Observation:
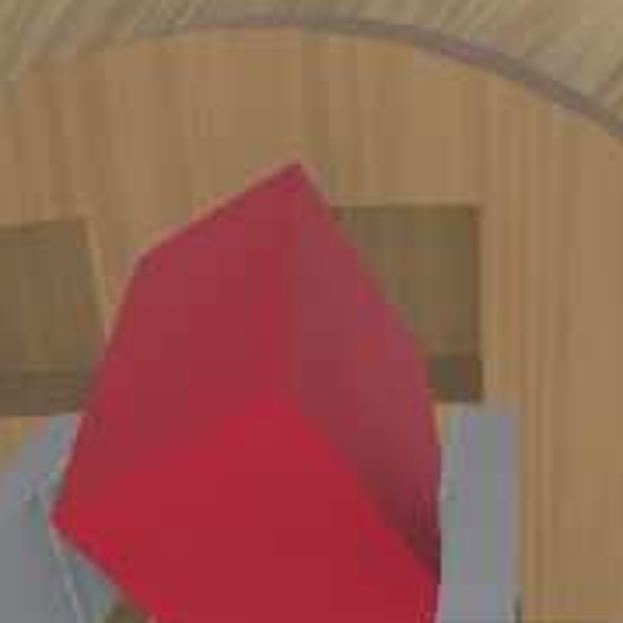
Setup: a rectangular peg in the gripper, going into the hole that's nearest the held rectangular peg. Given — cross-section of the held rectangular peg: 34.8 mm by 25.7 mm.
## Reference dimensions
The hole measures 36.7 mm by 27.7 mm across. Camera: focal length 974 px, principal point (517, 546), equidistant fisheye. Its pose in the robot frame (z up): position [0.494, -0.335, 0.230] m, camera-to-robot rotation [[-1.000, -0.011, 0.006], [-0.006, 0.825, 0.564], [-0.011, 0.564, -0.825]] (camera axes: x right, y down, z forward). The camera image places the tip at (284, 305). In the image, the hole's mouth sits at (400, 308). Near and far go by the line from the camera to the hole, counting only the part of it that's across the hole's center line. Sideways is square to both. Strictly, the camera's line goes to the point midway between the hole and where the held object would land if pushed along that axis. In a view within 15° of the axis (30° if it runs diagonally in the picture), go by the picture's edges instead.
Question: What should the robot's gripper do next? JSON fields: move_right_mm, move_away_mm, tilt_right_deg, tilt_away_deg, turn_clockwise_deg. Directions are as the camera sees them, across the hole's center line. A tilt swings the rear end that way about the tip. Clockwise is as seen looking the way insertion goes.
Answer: {"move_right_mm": 16.5, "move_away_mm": 4.8, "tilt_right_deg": -13, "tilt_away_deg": -2, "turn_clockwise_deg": 26}
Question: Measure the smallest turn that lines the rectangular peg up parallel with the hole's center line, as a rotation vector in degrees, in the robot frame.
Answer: [8, 10, 0]
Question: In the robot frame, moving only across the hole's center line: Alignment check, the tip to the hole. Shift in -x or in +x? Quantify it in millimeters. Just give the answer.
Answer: 12.3 mm -x
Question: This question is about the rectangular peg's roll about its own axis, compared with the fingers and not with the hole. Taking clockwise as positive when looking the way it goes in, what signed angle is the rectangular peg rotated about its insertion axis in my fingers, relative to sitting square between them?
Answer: -25°
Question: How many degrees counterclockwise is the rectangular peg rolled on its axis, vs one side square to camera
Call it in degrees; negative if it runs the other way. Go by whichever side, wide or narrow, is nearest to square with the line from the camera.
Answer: 36
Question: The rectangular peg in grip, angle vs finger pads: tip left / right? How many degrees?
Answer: 10 degrees left
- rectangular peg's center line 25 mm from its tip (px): (278, 402)
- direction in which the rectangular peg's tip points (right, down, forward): [-0.17, -0.66, 0.73]
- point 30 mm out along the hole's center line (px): (376, 381)
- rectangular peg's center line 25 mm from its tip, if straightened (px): (237, 380)
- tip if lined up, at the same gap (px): (376, 381)
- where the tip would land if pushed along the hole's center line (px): (324, 243)
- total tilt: 13 degrees
